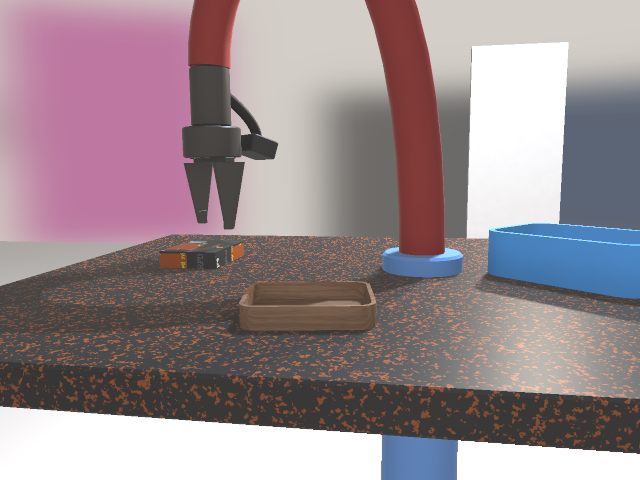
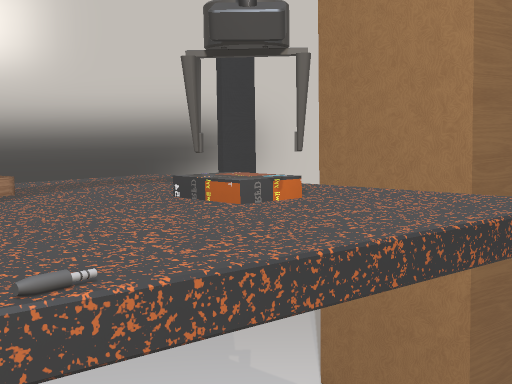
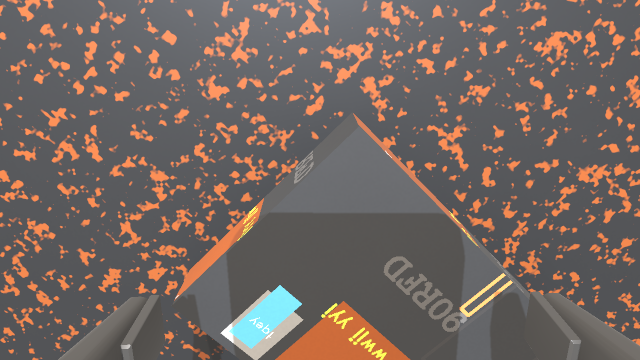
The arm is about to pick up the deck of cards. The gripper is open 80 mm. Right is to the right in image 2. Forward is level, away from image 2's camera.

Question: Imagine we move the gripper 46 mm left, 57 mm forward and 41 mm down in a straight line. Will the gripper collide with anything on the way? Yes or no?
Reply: Yes
